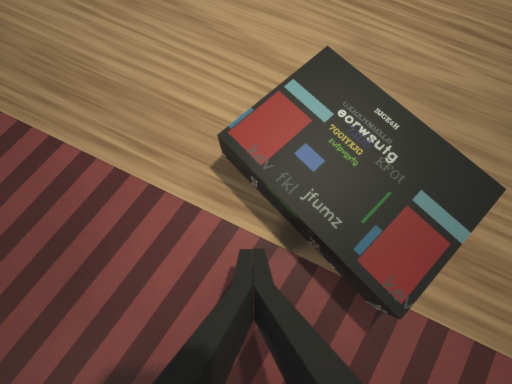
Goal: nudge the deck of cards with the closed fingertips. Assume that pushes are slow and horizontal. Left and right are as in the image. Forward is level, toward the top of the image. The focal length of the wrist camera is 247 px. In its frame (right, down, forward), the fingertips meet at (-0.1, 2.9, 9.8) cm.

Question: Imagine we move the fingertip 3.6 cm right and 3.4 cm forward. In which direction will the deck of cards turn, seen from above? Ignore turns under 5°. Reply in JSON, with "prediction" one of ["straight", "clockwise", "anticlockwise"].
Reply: {"prediction": "straight"}

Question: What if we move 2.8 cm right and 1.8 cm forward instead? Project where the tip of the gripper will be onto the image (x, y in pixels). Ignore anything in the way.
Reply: (319, 220)

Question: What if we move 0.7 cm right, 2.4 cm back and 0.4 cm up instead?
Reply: (270, 335)
